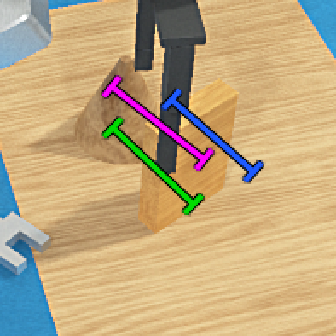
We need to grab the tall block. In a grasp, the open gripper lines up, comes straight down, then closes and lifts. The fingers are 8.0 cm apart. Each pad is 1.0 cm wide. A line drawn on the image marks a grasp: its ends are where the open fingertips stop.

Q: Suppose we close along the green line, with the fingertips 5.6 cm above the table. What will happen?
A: It's held firmly, and lifts cleanly.
